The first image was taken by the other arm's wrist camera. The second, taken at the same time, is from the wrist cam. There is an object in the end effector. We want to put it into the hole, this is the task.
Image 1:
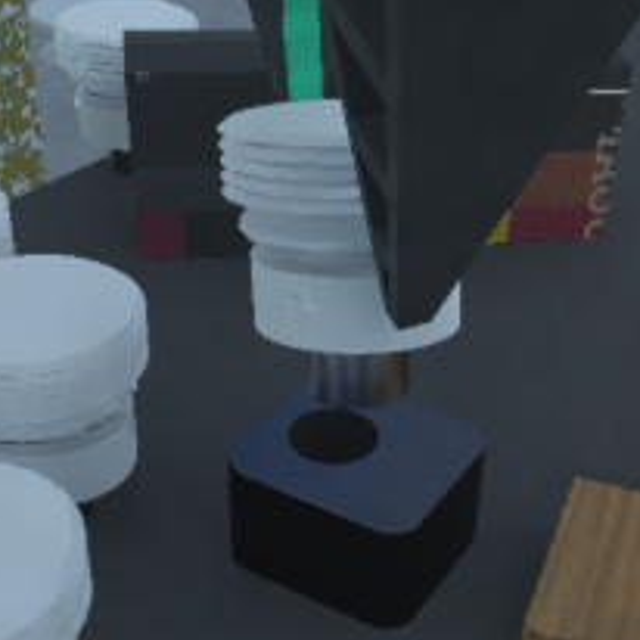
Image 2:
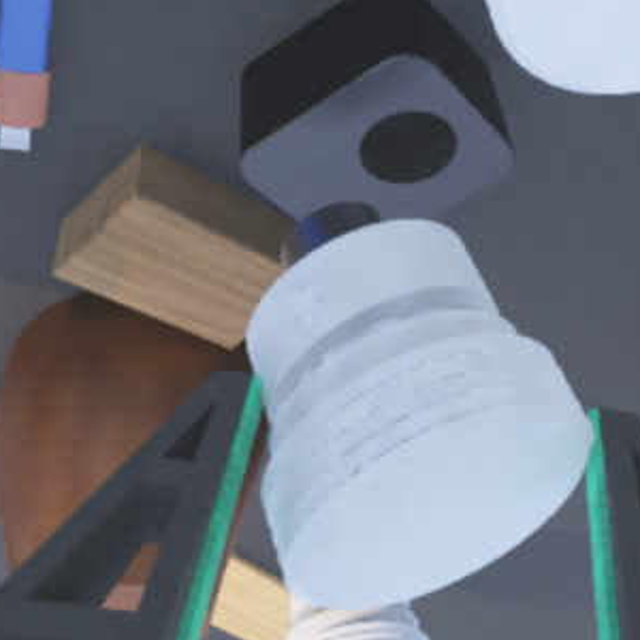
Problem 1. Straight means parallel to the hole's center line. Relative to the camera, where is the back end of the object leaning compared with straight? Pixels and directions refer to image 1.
Away from the camera
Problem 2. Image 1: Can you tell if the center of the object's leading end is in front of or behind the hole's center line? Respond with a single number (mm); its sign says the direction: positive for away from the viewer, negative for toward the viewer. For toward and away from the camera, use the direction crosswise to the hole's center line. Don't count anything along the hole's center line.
-14
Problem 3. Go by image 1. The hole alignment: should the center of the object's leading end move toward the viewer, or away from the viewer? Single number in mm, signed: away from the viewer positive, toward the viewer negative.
14
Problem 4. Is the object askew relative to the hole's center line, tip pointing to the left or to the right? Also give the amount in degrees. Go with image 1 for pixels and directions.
Right, 4 deg
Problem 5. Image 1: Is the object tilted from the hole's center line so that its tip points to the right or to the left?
Right
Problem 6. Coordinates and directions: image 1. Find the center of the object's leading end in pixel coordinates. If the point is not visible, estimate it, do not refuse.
[359, 390]
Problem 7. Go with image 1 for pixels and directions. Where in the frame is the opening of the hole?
[333, 435]
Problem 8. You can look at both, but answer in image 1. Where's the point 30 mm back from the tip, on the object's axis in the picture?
[354, 215]
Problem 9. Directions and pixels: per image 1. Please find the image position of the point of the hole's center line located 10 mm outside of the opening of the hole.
[334, 391]
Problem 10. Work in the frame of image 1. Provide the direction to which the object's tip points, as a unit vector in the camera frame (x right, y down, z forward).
[0.01, 0.94, 0.35]
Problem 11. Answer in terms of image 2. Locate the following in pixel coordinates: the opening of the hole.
[408, 148]
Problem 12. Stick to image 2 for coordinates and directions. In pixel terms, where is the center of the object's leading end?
[333, 239]
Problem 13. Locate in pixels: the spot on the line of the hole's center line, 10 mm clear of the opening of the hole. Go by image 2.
[416, 190]
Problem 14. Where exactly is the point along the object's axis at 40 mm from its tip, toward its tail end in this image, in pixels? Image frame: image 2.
[432, 475]
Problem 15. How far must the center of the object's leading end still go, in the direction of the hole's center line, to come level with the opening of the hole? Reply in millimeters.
20 mm
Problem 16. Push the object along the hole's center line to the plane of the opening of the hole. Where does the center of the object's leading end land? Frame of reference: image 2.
[325, 149]
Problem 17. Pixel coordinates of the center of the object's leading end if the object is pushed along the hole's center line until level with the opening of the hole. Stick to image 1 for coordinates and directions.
[356, 482]
